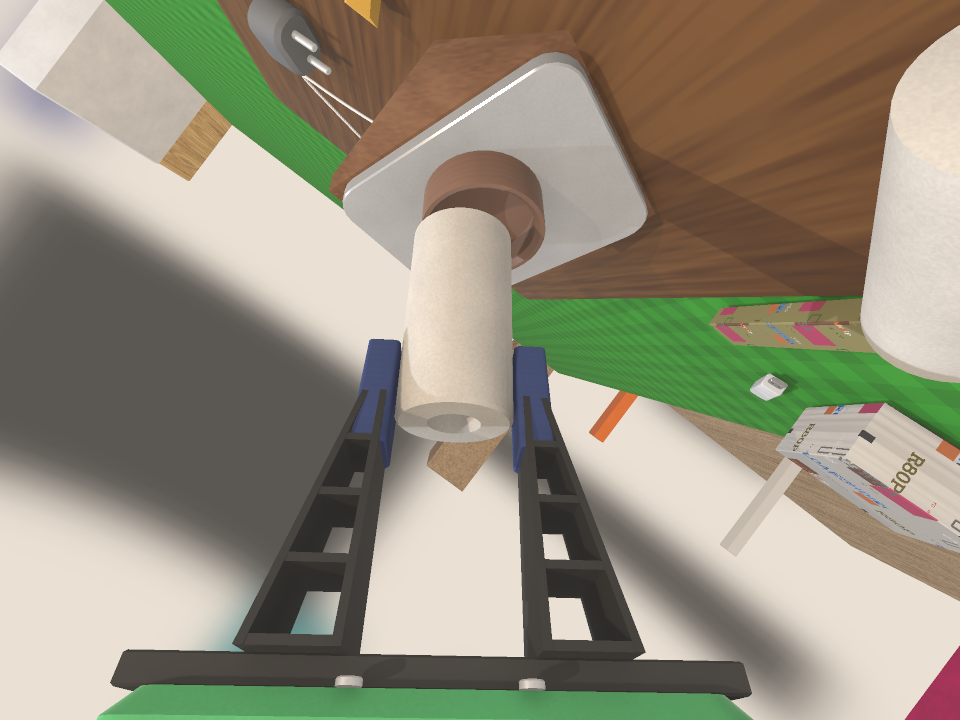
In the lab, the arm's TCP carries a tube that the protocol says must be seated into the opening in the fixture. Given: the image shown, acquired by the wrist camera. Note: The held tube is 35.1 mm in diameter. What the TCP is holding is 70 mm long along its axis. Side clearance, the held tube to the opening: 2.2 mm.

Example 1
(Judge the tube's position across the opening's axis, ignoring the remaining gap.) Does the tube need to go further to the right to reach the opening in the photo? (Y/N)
Y

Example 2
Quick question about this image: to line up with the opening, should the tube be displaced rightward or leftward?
It should be displaced rightward.

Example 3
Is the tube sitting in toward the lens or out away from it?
in

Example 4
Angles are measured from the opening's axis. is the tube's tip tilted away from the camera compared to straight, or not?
no

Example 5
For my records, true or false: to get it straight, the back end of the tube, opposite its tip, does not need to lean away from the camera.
True

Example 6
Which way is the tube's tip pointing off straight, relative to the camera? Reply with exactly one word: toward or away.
toward
